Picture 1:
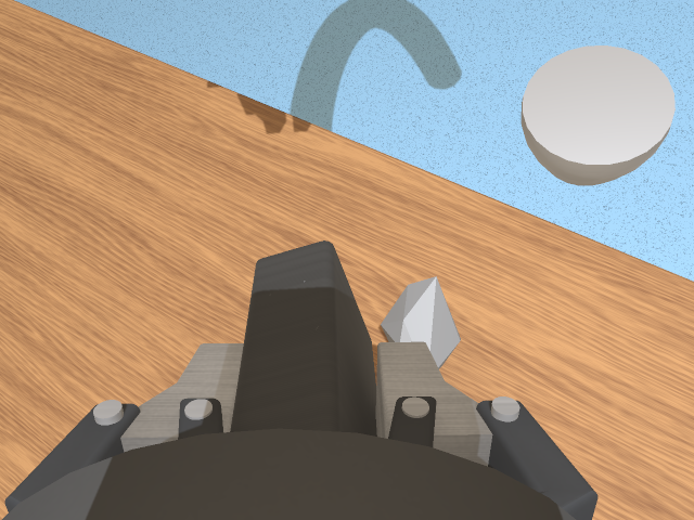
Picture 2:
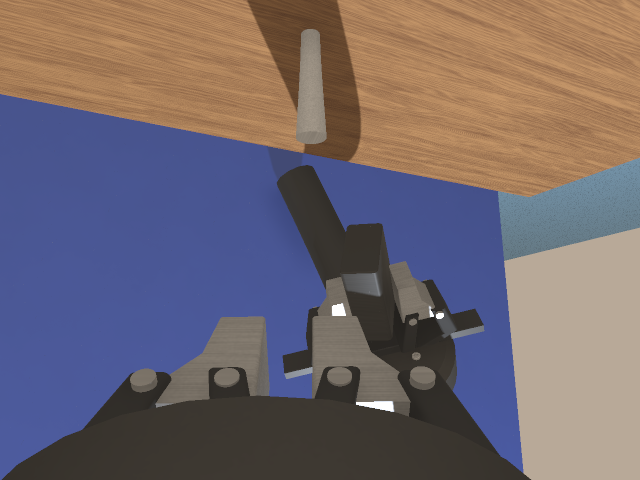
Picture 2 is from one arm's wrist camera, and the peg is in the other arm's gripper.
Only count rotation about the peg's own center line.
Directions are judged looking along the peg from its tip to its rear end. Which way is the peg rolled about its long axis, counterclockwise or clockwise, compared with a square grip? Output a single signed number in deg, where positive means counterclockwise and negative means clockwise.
-18
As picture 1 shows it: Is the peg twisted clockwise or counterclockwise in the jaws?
Counterclockwise
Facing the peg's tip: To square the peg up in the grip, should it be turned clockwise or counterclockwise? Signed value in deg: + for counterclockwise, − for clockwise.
+18
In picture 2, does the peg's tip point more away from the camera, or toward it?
Toward
